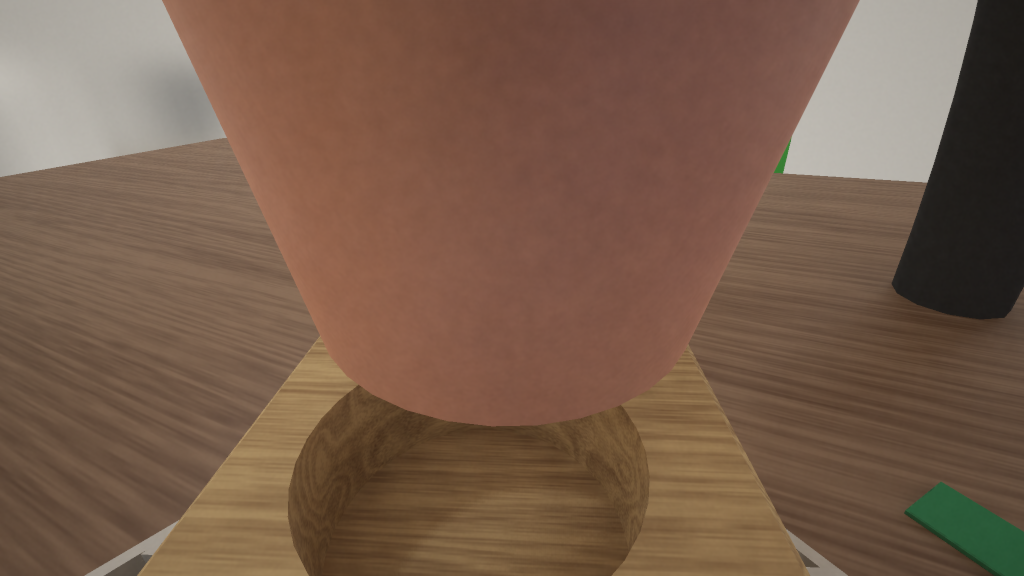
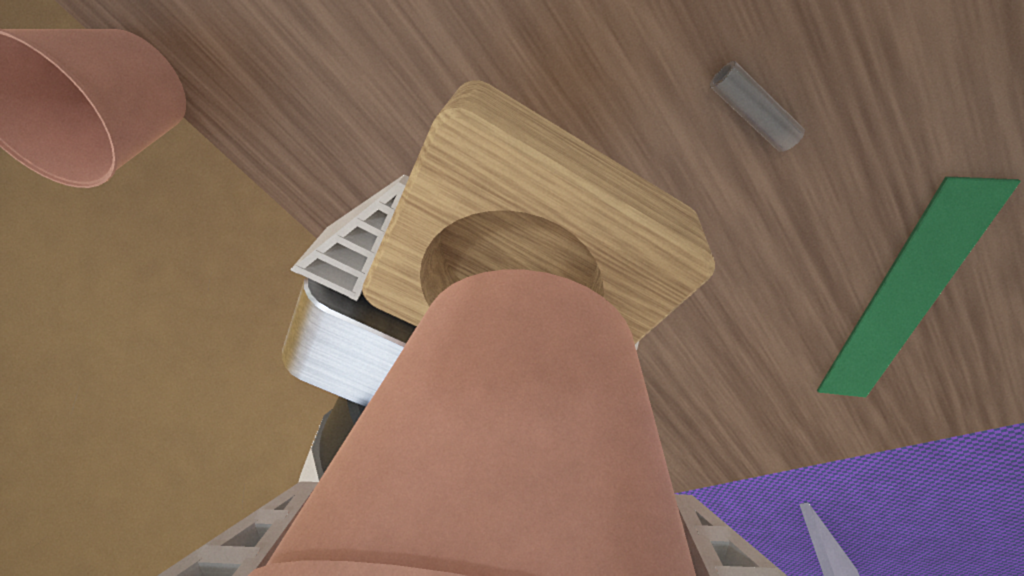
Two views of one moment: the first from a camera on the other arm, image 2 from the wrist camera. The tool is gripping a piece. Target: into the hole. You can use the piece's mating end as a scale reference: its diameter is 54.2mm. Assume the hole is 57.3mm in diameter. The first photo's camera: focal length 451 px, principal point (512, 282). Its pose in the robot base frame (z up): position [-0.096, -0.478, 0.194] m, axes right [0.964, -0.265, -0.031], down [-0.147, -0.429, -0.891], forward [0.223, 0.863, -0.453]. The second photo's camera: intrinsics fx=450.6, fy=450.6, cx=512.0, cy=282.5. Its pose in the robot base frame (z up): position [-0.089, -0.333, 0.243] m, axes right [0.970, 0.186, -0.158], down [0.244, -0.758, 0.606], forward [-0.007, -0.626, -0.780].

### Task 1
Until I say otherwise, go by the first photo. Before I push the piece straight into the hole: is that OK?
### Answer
No. Tilt the piece's back end 4° away from the viewer, pivoting on its leading end. Shift the piece 6.0 mm to the left and 6.1 mm toward the viewer. Then slide it straight in.
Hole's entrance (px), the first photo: (473, 445)
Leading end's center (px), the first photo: (506, 288)
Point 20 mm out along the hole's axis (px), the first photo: (468, 346)
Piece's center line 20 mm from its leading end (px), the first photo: (508, 159)
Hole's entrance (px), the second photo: (509, 291)
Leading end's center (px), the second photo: (526, 348)
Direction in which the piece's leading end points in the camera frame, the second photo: [0.15, -0.67, 0.73]
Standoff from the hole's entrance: 26.4 mm
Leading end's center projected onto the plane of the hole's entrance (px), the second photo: (535, 285)
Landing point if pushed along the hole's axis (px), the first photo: (507, 417)
